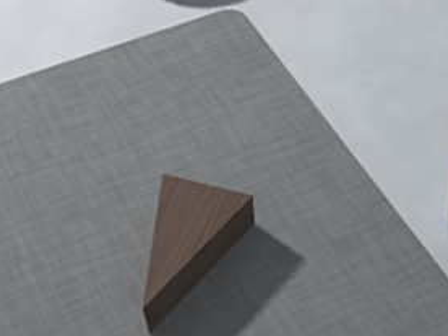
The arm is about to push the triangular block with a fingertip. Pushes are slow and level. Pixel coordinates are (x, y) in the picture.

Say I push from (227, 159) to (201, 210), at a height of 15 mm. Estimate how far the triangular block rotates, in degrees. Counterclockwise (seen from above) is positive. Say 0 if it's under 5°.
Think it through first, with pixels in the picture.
In the picture, it goes mostly down.
The center of mass is at (189, 236).
The push's line passes through the center of mass.
Pushing down, through the center of mass, slides it with almost no turn.
Answer: 0
